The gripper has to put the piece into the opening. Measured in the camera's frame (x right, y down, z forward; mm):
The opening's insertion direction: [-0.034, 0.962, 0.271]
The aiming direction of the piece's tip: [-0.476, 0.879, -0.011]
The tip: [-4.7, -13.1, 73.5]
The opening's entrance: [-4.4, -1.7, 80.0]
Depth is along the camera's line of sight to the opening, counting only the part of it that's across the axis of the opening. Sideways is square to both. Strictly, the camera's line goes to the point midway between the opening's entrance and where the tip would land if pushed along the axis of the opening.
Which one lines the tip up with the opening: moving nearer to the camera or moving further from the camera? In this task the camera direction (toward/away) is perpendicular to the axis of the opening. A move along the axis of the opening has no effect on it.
Further
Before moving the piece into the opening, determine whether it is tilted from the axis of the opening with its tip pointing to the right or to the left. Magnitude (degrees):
Left, 27°
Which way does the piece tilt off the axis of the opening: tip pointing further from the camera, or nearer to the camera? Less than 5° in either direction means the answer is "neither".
Nearer
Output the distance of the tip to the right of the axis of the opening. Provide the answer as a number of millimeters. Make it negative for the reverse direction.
-0.9
